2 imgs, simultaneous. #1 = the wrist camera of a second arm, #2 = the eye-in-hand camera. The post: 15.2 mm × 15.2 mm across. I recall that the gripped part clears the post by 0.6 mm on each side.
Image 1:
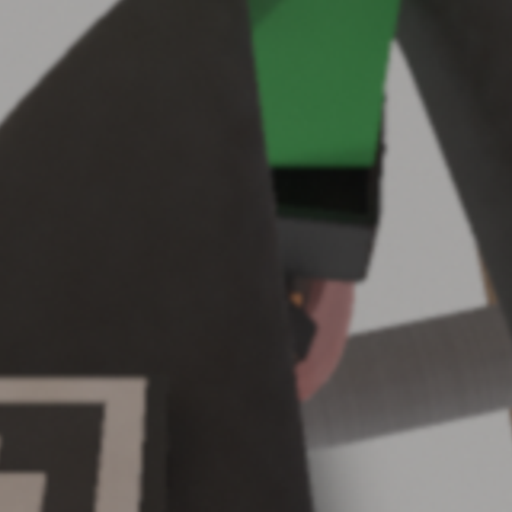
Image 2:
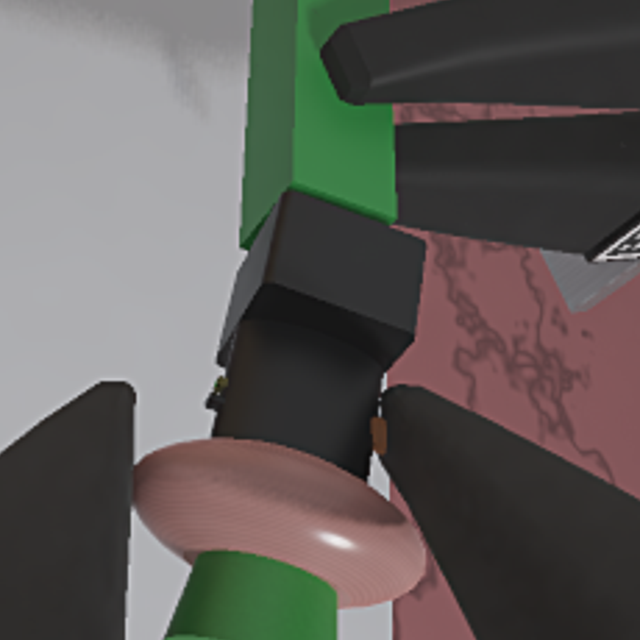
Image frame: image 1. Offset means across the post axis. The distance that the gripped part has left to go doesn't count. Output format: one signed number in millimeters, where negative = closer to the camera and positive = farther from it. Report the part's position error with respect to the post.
-2
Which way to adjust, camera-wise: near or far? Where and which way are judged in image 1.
Far.
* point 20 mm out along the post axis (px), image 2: [313, 360]
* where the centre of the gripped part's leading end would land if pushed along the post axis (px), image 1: [303, 125]
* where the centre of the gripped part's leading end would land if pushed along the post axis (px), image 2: [327, 237]
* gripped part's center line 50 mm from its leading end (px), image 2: [261, 606]
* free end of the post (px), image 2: [315, 233]
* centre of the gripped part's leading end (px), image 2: [327, 259]
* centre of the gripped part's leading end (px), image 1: [301, 145]
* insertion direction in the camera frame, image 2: [0.09, -0.87, 0.49]
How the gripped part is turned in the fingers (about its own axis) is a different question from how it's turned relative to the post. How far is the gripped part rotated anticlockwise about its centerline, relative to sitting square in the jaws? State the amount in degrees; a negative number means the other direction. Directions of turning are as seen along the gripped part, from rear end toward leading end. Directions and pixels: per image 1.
-15
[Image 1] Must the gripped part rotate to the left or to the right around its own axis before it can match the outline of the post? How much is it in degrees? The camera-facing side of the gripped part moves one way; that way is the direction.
right, 8°
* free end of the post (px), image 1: [301, 113]
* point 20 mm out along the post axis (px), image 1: [292, 213]
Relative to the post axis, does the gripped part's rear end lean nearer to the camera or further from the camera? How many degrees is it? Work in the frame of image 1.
further, 9°
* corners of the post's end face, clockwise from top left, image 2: [292, 181], [396, 218], [335, 280], [238, 248]
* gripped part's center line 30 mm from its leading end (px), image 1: [288, 254]
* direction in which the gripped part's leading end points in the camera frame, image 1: [-0.01, -0.61, -0.79]
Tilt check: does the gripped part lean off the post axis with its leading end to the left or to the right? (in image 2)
right
